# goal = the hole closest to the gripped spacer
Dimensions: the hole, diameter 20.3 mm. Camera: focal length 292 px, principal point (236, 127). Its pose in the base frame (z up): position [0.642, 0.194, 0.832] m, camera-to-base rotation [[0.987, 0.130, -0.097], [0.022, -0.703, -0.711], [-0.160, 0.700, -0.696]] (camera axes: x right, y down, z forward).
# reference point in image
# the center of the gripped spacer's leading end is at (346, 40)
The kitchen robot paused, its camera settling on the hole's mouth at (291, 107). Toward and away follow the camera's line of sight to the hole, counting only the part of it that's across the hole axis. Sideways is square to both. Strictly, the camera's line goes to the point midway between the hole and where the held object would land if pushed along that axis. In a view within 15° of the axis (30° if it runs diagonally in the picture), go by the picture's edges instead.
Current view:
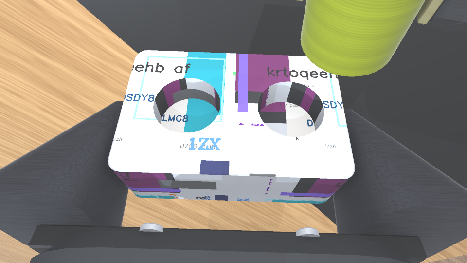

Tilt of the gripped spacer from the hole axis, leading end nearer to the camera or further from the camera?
further

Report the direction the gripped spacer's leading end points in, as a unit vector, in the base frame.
[0.04, -0.95, -0.30]

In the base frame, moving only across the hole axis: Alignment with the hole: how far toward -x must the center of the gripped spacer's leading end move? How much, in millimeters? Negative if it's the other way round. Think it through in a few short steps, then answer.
Move to the right ≈ -6.7 mm, along [0.97, -0.10, 0.24]
Move further from the camera ≈ -1.5 mm, along [0.25, 0.23, -0.94]
x: -6.7 × 0.97 + -1.5 × 0.25 = -6.9 mm
Answer: 6.9

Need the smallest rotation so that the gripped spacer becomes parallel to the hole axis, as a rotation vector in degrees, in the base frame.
[-3, 1, -5]

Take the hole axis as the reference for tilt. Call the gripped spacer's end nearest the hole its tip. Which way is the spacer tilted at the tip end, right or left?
Right

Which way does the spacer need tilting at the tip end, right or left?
Left

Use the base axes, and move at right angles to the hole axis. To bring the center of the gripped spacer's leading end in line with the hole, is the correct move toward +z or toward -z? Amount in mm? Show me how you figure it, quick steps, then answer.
Move to the right ≈ -6.7 mm, along [0.97, -0.10, 0.24]
Move further from the camera ≈ -1.5 mm, along [0.25, 0.23, -0.94]
z: -6.7 × 0.24 + -1.5 × -0.94 = -0.2 mm
Answer: 0.2 mm -z
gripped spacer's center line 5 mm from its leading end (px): (352, 22)
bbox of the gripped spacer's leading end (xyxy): [300, 9, 394, 76]
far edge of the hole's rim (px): (301, 84)
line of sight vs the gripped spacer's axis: 46 deg
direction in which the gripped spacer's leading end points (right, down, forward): [0.07, 0.46, 0.88]
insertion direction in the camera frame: [-0.03, 0.50, 0.86]
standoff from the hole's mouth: 28.4 mm
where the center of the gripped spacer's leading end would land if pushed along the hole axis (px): (313, 111)
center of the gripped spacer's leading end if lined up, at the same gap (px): (315, 35)
